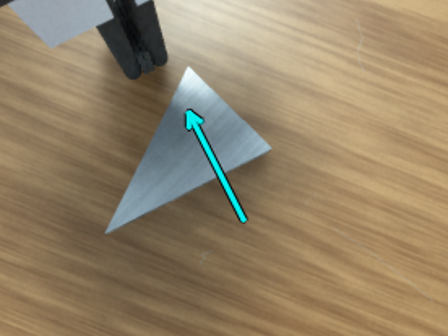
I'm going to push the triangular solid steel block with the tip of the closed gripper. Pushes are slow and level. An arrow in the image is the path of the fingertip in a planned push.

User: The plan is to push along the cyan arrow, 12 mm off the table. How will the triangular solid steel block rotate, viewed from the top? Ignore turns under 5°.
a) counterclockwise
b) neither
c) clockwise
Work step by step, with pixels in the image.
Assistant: The push goes from (243, 219) to (188, 112).
In the image, it goes mostly up.
The center of mass is at (189, 151).
The push's line passes right of the center of mass.
Pushing up, right of the center of mass, turns it counterclockwise.
Answer: a
